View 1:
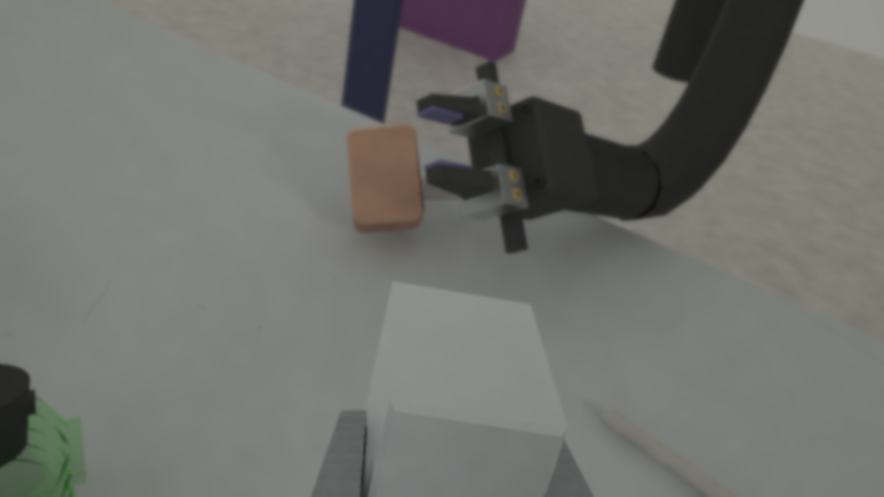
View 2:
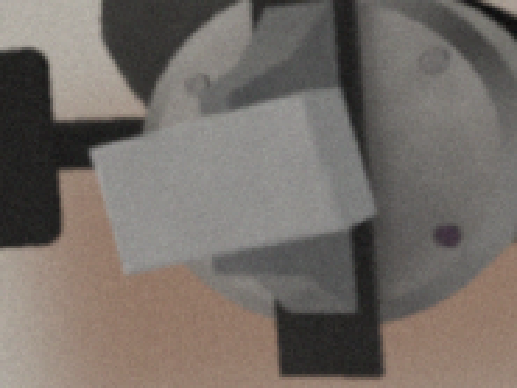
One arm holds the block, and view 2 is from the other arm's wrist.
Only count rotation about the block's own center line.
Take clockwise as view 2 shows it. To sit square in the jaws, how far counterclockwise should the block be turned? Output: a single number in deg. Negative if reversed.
-11
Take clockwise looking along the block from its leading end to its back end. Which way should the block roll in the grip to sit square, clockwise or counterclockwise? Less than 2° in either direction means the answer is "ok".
Clockwise
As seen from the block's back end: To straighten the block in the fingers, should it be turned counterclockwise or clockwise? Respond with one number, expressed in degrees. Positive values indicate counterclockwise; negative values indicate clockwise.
11
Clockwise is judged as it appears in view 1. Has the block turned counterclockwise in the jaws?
No
